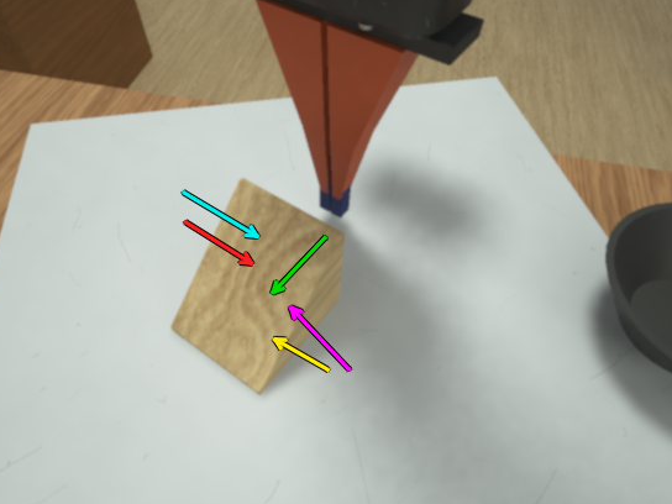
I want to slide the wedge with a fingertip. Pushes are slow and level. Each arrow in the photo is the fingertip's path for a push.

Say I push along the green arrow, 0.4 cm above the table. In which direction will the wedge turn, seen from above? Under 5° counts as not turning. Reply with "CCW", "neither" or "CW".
neither
